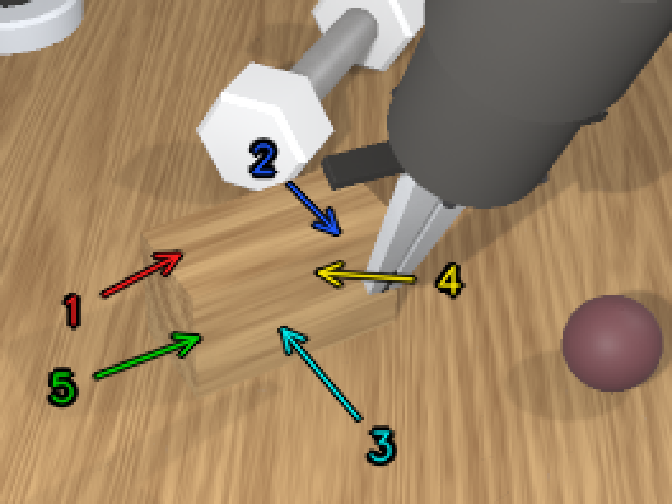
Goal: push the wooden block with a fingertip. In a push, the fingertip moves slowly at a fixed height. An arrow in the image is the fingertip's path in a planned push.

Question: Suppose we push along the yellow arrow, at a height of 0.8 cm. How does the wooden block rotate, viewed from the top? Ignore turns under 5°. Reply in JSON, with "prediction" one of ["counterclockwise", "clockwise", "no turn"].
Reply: {"prediction": "counterclockwise"}
